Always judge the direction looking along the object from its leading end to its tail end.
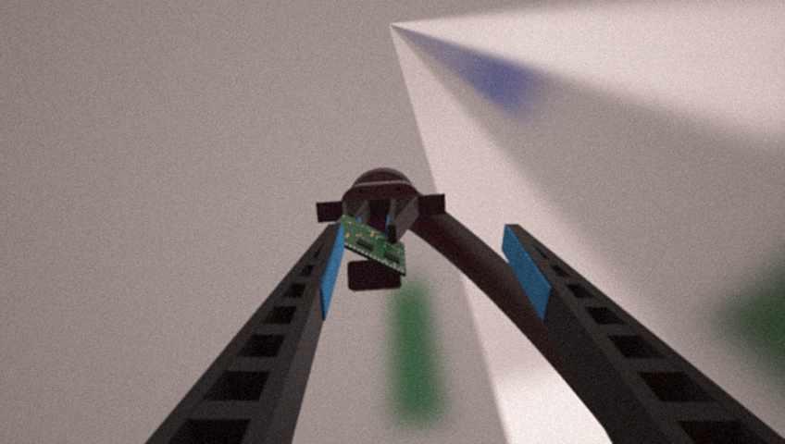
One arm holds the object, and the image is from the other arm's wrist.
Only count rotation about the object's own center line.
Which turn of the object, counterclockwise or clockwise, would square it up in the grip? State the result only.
counterclockwise

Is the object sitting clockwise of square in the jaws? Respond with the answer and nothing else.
yes

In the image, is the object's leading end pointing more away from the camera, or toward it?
toward
